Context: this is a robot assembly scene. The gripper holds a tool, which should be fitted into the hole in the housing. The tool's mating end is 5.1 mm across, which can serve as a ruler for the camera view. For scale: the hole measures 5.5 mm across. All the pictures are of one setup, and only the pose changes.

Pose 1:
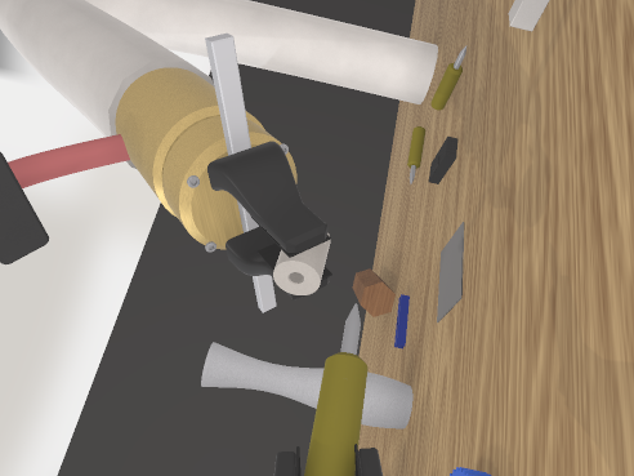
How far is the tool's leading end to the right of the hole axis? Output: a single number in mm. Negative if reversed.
22.3
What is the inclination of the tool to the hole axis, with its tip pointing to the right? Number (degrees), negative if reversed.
-1
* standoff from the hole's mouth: 7.2 mm

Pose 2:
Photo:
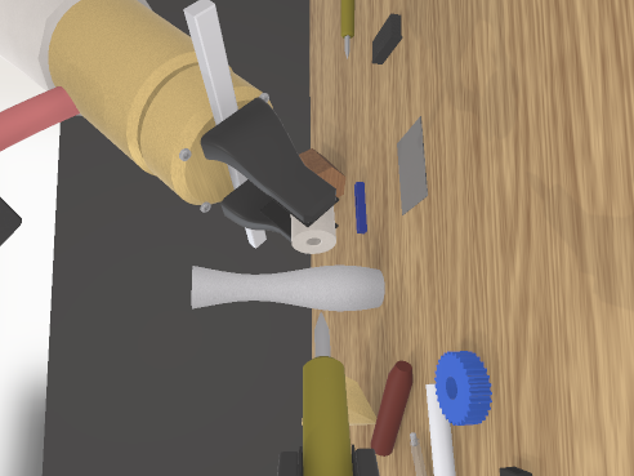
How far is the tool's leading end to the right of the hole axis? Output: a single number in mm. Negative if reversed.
1.2
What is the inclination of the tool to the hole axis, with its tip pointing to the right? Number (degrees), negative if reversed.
1
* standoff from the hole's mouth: 29.4 mm
